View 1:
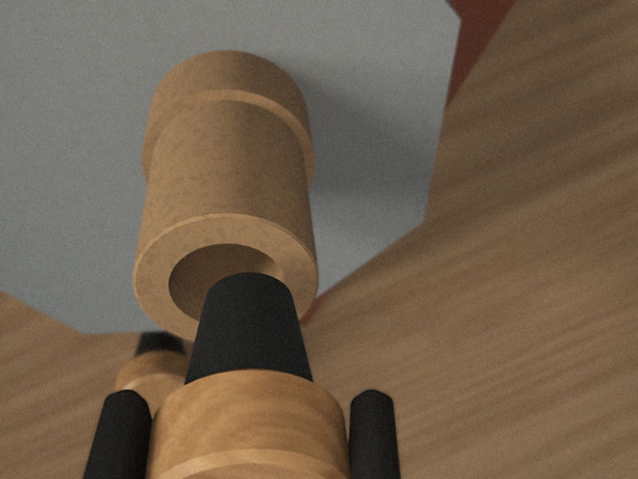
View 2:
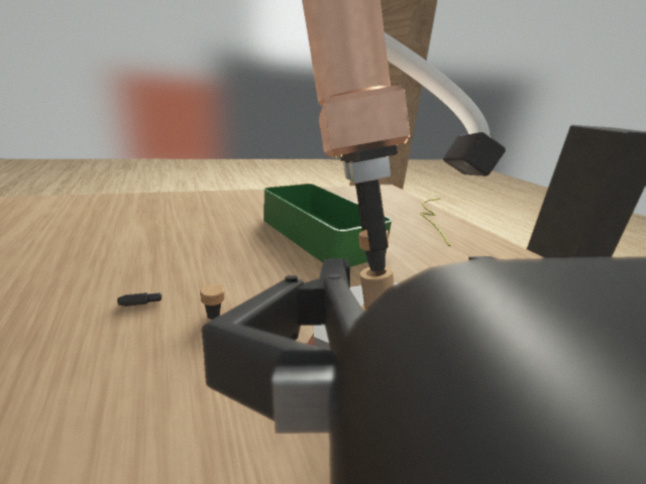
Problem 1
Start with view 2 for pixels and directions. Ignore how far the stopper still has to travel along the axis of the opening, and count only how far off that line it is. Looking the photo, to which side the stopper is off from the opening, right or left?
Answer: Right

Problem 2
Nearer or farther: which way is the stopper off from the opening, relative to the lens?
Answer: Nearer

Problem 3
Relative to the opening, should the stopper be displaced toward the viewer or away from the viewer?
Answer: Away from the viewer
